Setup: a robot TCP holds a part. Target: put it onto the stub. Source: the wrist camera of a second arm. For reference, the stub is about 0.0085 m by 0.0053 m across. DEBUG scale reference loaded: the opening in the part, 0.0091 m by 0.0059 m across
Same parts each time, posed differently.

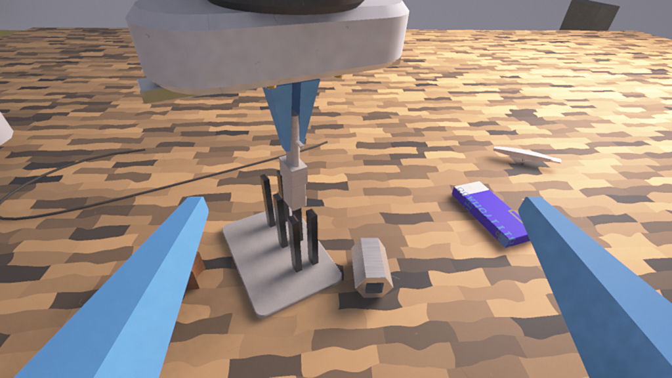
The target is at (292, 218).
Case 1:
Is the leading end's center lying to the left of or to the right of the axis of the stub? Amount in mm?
right, 2.2 mm

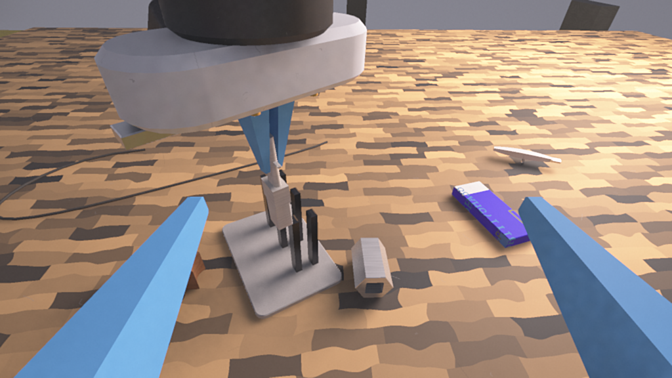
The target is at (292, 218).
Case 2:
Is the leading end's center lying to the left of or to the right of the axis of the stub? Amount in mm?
left, 7.8 mm

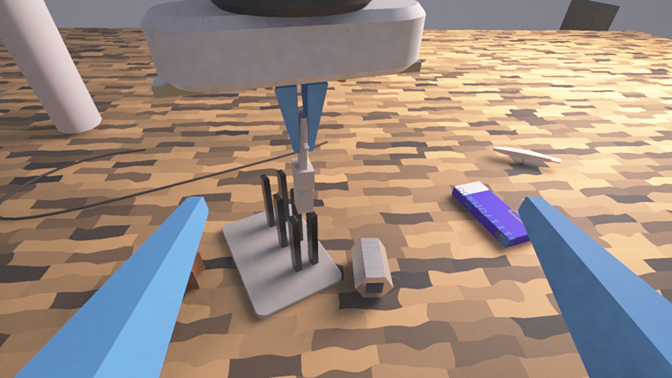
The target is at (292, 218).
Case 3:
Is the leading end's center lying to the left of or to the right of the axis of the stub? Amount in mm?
right, 7.9 mm
